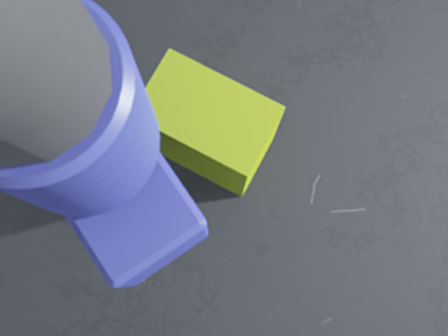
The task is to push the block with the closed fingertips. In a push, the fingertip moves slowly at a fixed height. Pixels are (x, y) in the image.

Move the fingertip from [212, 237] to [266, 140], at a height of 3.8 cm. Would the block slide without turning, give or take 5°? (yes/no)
no
